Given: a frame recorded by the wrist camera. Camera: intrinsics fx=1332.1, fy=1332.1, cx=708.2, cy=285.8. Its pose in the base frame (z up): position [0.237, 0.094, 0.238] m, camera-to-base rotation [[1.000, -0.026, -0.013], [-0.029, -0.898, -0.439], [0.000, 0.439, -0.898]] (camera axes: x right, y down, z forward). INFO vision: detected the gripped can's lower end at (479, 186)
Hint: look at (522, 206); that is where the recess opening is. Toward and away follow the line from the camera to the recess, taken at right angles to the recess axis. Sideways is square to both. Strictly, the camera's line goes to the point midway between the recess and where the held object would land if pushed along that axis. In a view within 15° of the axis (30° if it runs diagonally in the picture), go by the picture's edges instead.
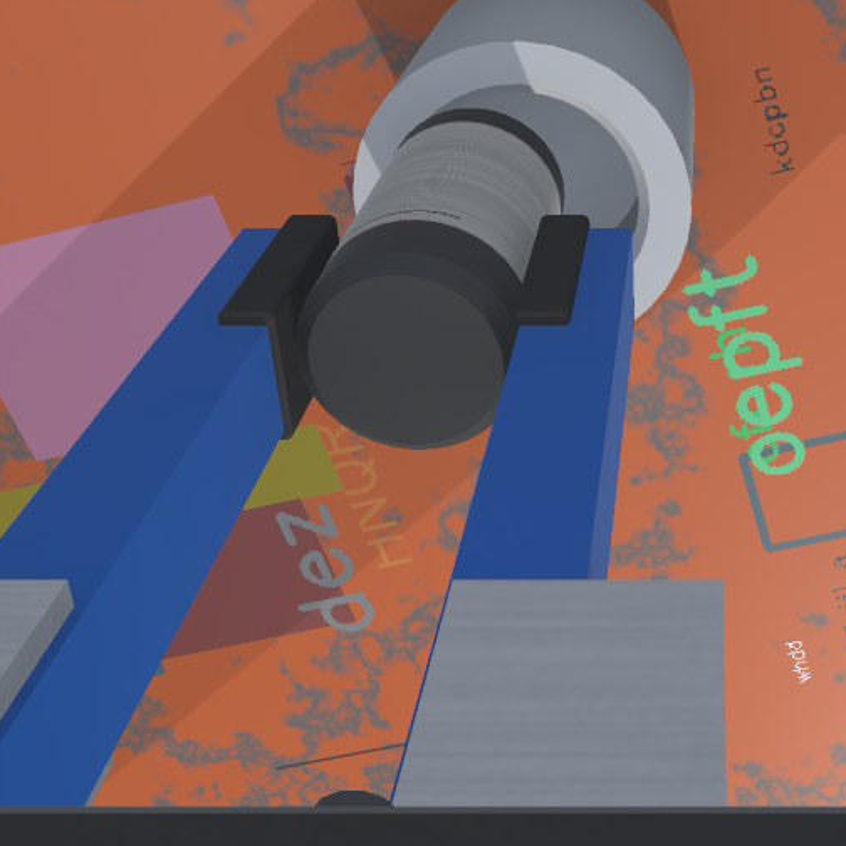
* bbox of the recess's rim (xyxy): [407, 96, 637, 308]
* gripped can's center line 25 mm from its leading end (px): (450, 255)
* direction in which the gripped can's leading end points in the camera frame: [0.00, -0.44, 0.90]
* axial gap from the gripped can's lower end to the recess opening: 0 mm
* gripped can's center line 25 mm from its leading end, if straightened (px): (450, 255)
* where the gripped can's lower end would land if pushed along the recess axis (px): (479, 186)
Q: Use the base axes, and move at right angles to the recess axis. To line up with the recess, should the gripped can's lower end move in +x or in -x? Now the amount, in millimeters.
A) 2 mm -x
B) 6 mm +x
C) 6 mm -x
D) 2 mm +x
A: B
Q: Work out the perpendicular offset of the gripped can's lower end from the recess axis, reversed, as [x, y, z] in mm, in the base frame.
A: [6.3, -3.5, 0.0]
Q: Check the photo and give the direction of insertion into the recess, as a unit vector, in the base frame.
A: [0.00, 0.00, -1.00]
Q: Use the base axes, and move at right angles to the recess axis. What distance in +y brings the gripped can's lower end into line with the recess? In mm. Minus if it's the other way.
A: -3
